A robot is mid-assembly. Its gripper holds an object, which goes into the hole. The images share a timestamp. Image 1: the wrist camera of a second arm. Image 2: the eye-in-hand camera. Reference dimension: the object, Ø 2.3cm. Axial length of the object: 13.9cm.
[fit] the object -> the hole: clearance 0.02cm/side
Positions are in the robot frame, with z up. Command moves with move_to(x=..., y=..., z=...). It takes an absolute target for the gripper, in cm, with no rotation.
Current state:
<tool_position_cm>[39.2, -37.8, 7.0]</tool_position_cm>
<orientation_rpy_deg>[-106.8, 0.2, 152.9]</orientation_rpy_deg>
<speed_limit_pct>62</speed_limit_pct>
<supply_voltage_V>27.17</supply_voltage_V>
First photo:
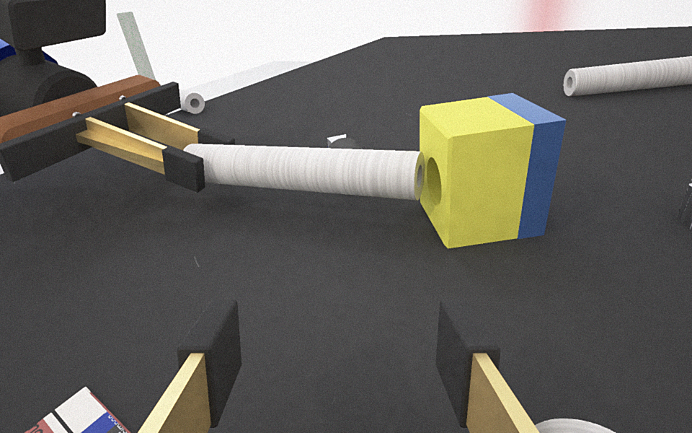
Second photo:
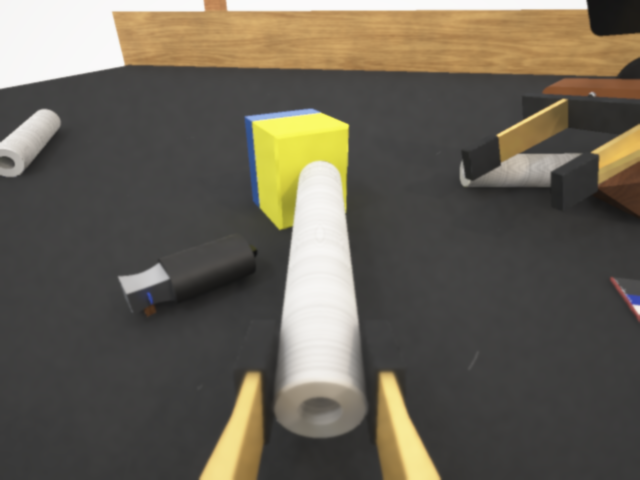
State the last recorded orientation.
[-106.8, 0.2, 152.9]
